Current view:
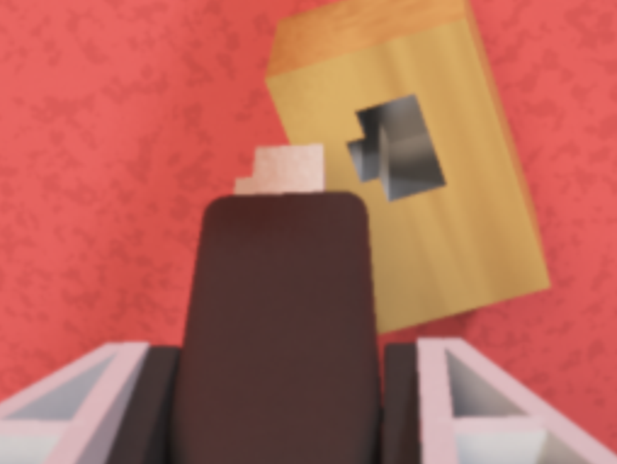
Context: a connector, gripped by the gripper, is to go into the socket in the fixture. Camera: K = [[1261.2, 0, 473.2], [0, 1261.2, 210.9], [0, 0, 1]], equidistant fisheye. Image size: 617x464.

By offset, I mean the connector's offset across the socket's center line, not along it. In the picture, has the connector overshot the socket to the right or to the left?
It has overshot to the left.

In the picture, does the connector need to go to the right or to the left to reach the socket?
It needs to go to the right.

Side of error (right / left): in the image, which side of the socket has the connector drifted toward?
Left

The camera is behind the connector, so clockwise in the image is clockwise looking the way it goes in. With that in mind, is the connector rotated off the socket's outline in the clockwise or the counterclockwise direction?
It's rotated off in the clockwise direction.

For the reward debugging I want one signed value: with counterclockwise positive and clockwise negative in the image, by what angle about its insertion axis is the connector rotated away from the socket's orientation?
-17°

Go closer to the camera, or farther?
Farther.

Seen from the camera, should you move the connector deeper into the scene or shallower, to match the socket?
Deeper

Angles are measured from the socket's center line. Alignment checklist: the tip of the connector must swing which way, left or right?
right

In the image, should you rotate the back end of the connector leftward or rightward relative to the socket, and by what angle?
Leftward, 3°

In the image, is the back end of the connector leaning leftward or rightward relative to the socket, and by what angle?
Rightward, 3°
